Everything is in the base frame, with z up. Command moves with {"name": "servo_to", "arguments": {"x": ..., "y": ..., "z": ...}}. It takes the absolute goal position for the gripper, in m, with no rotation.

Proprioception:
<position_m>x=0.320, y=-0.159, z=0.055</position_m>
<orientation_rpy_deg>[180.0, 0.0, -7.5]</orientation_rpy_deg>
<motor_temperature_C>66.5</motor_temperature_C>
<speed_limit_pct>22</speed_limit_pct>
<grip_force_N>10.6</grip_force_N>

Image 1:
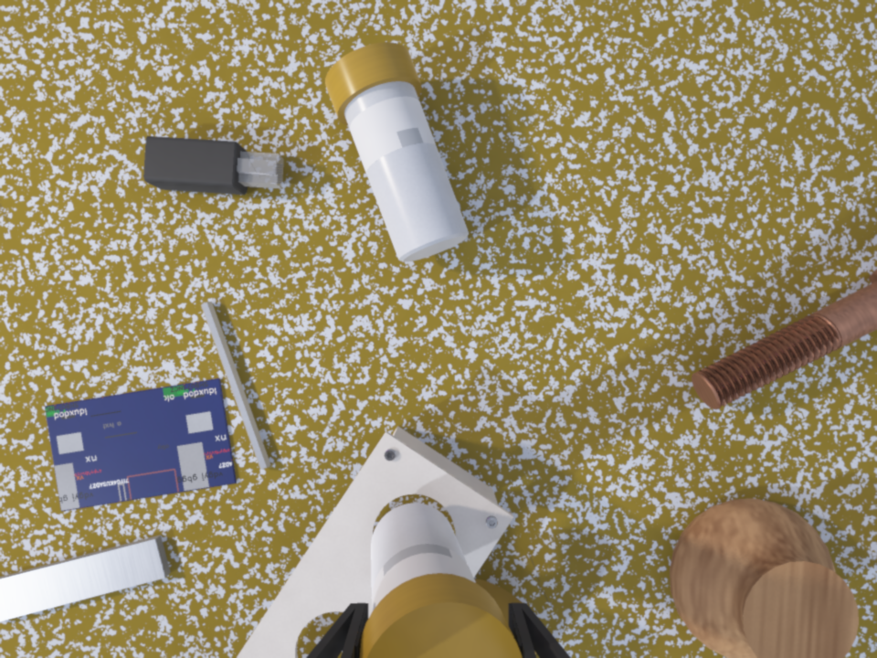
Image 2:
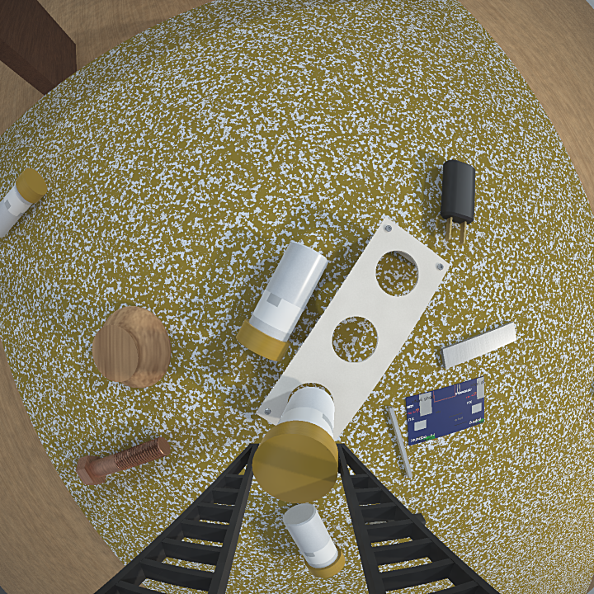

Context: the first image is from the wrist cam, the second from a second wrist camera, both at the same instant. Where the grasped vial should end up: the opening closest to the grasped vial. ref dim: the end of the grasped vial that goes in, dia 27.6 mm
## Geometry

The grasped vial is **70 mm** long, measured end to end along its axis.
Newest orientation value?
[180.0, 0.0, -7.5]
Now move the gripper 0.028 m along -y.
{"name": "servo_to", "arguments": {"x": 0.320, "y": -0.187, "z": 0.055}}
